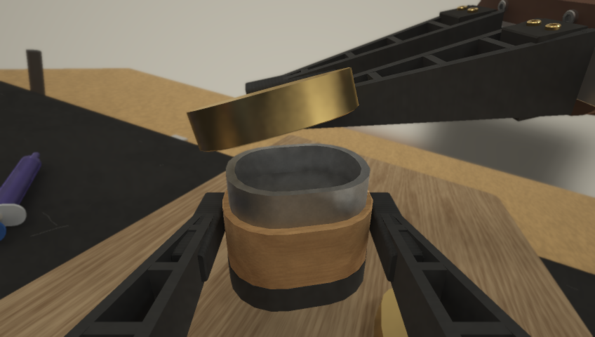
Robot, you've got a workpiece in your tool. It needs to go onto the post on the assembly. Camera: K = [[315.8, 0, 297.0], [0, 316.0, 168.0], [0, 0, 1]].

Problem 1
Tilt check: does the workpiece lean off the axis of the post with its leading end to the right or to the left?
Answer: right
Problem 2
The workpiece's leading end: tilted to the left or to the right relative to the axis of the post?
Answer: right
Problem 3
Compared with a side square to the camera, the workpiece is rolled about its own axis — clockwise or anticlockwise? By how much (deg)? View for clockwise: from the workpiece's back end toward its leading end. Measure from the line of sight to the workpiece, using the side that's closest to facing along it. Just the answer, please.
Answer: 2° anticlockwise
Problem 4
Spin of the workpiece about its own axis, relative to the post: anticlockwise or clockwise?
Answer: clockwise
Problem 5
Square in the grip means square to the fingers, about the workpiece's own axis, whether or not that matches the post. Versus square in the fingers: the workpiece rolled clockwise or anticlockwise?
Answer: anticlockwise
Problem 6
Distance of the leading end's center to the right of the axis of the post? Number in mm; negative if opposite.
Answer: -6.8
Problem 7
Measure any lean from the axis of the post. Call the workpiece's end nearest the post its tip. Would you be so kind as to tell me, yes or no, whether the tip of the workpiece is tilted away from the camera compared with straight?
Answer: No
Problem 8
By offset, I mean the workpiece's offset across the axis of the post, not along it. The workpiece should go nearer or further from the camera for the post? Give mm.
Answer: Nearer, 5.4 mm.
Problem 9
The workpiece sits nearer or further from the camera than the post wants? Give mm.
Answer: Further, 5.4 mm.
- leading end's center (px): [278, 125]
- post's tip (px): [297, 165]
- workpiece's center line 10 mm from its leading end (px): [271, 97]
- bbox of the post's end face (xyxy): [225, 143, 370, 195]
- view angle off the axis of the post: 64°
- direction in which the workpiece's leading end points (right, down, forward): [0.25, 0.93, 0.28]
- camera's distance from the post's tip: 11.5 cm
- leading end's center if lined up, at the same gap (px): [298, 130]
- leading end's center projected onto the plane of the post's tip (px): [279, 159]
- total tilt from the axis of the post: 18°
